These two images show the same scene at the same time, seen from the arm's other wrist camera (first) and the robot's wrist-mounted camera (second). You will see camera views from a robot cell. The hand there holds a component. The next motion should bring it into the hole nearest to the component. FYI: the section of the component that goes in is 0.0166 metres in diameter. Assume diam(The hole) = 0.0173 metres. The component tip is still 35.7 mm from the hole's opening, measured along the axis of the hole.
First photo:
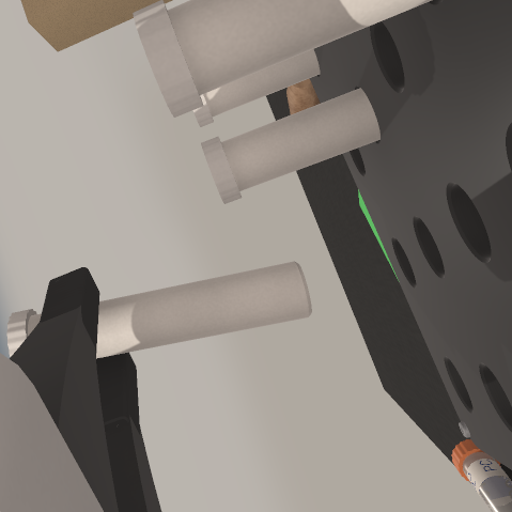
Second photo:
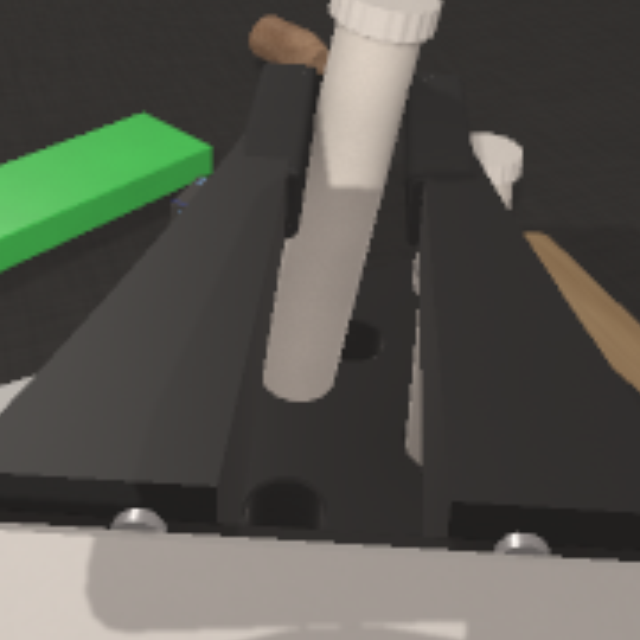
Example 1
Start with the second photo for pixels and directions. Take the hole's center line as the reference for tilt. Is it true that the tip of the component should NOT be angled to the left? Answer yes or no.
yes

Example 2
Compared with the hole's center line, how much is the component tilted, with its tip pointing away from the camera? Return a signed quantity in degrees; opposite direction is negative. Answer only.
2

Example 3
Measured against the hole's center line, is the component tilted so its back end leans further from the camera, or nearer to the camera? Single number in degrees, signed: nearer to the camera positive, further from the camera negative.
2

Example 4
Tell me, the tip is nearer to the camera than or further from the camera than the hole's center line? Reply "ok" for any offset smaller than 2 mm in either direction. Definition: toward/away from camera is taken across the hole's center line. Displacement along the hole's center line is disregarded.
ok

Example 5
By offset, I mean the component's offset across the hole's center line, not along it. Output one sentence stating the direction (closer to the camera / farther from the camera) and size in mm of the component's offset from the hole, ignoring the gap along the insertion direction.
The component is 1.1 mm closer to the camera.

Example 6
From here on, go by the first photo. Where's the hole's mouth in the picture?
(428, 246)

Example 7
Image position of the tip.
(304, 288)

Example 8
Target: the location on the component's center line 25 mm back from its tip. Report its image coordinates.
(219, 305)

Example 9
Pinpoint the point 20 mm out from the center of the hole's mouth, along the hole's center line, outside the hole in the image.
(357, 270)

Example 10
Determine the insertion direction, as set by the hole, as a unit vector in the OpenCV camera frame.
[0.91, -0.35, -0.21]

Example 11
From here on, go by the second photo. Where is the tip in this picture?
(294, 374)

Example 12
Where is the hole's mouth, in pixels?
(285, 510)

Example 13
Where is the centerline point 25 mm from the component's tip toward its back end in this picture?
(319, 274)

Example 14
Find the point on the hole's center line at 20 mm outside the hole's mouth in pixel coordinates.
(289, 433)

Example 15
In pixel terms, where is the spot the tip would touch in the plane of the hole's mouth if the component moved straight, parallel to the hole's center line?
(285, 514)

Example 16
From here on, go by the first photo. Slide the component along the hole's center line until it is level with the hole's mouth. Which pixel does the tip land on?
(429, 247)
